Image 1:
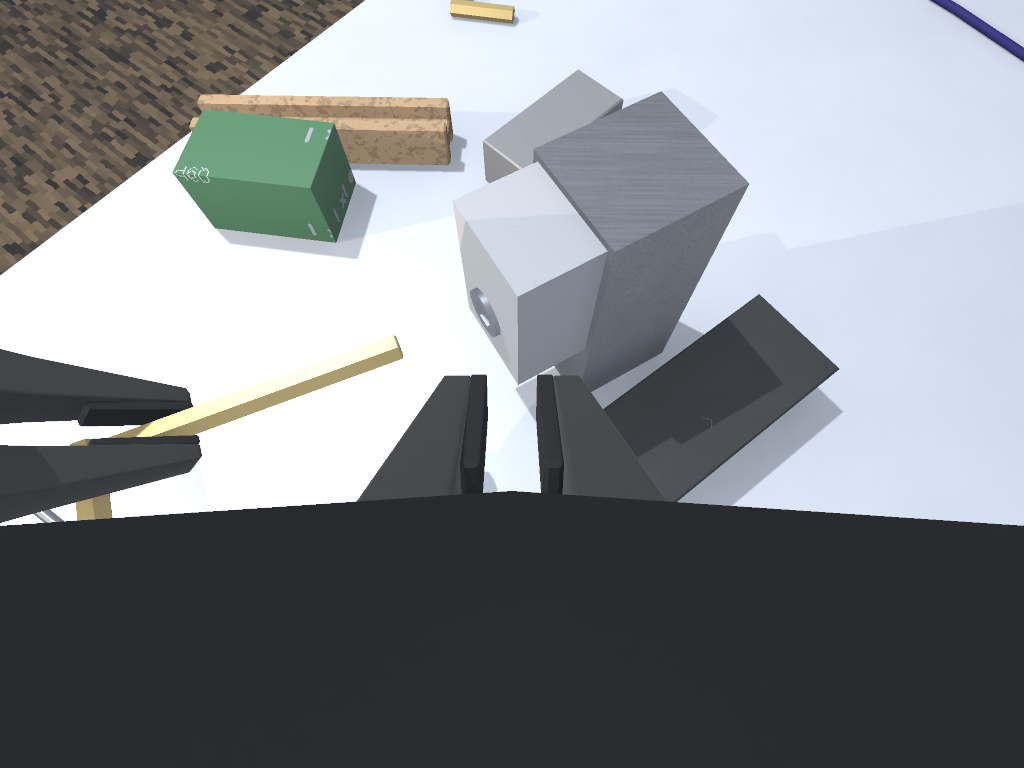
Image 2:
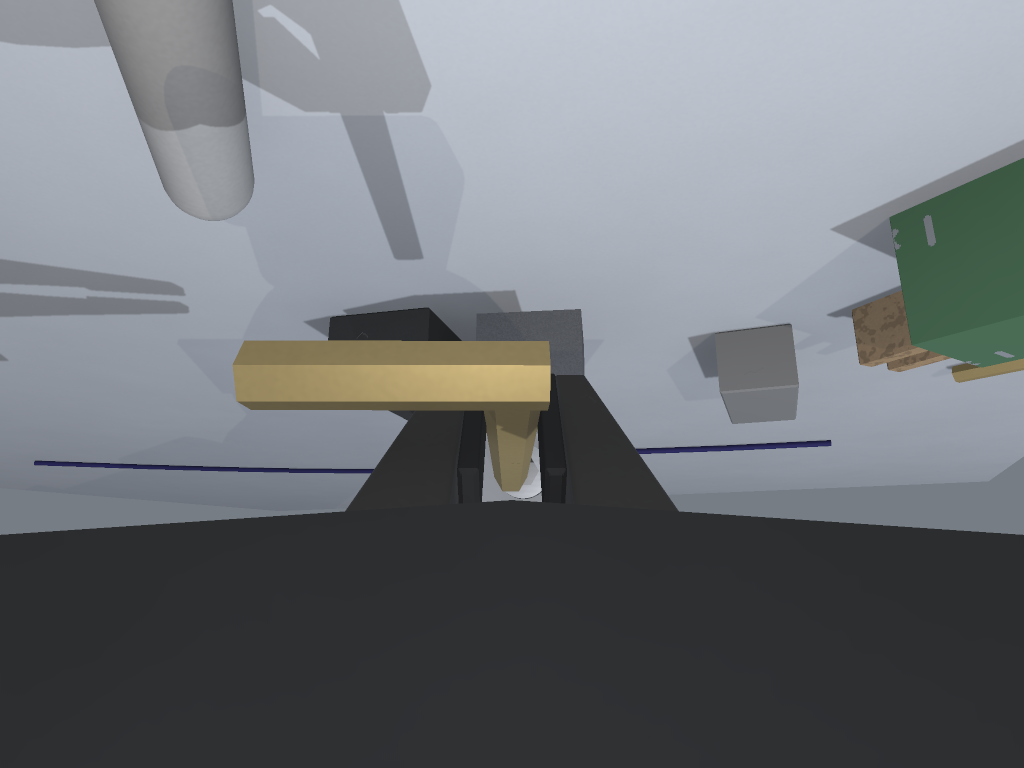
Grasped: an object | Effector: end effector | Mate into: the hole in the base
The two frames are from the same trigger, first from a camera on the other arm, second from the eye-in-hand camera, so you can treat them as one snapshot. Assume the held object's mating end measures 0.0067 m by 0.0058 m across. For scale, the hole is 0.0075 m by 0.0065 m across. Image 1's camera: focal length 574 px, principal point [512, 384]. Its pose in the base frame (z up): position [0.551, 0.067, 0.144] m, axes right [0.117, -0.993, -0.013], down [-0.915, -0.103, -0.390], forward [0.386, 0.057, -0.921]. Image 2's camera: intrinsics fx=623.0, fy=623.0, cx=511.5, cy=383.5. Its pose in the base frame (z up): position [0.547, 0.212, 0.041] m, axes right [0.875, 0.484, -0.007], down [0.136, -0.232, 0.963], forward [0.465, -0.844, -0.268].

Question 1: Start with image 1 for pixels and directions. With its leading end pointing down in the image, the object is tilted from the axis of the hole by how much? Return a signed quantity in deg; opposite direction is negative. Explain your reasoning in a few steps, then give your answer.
Leading end at [399, 346]
50 mm back along its center line: [183, 424]
If it were straight, that would be at [189, 451]
The difference has a component of 27.6 px up in the image
At about 4.67 px/mm, that's 27.6 / 4.67 = 5.9 mm
Its tail end leans asin(5.9 / 50) = 7° that way, so its leading end points down in the image
Answer: 7
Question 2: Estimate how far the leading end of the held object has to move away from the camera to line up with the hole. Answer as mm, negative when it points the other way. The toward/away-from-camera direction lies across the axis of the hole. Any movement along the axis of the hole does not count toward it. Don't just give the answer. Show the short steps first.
Leading end at [399, 346], hole at [482, 314]
Gap along the axis ≈ 21.6 mm
Pushed straight in, it lands at [481, 305]
Its miss has a component of 2.9 px closer to the camera
Scale that way ≈ 0.82 px/mm
Offset = 2.9 / 0.82 = 3.5 mm
Answer: 3.5
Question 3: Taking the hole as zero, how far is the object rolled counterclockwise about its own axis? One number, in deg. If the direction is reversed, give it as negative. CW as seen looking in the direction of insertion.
0
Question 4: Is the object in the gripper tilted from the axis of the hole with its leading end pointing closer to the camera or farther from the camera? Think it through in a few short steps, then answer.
If it were straight, the object would be seen about 87° from end-on
It's seen about 92° from end-on
Its tail end leans 92 - 87 = 5° farther from the camera, so its leading end points closer to the camera
Answer: Closer
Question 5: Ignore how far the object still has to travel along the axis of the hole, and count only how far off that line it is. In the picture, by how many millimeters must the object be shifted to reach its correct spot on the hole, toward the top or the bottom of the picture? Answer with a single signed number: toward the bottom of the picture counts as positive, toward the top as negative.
+2.0 mm
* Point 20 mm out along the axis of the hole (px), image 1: [409, 351]
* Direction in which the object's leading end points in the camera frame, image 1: [0.93, -0.35, 0.13]
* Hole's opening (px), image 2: [523, 471]
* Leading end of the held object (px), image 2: [510, 477]
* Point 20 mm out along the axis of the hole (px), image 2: [511, 458]
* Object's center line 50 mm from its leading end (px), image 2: [511, 423]
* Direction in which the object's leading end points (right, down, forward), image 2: [0.00, 0.28, 0.96]
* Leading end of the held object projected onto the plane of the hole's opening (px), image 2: [523, 488]
